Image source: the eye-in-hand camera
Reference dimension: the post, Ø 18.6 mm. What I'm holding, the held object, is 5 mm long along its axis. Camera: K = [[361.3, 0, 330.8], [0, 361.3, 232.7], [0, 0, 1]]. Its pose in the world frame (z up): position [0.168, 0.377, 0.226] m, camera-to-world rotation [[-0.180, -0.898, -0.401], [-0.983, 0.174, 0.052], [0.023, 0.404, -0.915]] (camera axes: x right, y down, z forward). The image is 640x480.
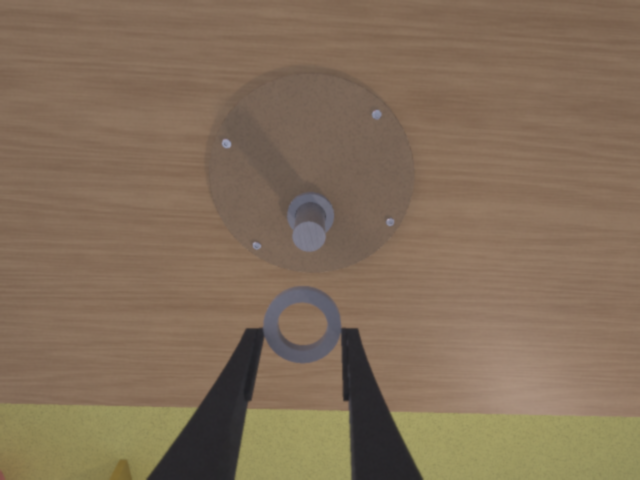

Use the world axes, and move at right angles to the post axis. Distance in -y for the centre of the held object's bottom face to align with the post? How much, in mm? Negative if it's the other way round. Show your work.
Move right ≈ -0.4 mm, along [-0.27, -0.96, 0.00]
Move away from the camera ≈ -6.3 mm, along [-0.96, 0.27, 0.00]
y: -0.4 × -0.96 + -6.3 × 0.27 = -1.3 mm
So: 1.3

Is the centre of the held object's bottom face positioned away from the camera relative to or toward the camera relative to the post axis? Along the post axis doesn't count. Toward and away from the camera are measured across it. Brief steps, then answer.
Leading end at (303, 321), post at (308, 236)
Gap along the axis ≈ 68.4 mm
Pushed straight on, it lands at (308, 246)
Its miss has a component of 10.0 px away from the camera
Scale that way ≈ 1.59 px/mm
Offset = 10.0 / 1.59 = 6.3 mm
So: Away

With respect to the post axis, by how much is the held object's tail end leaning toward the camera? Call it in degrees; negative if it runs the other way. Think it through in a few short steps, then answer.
If it were straight, the held object would be seen about 38° from end-on
It's seen about 23° from end-on
Its tail end leans 38 - 23 = 15° toward the camera, so its leading end points away from the camera
So: 15

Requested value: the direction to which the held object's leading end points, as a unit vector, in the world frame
[-0.26, 0.04, -0.97]

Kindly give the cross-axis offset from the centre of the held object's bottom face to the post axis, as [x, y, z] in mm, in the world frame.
[6.2, -1.4, 0.0]

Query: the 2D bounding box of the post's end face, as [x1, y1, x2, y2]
[292, 221, 325, 251]

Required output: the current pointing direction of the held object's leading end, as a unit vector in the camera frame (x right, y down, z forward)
[-0.01, -0.15, 0.99]

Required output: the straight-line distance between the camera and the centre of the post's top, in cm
20.5 cm

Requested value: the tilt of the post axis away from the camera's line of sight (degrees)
24

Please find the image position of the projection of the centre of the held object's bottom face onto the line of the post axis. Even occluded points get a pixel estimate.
(303, 308)

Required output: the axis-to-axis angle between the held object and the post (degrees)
15
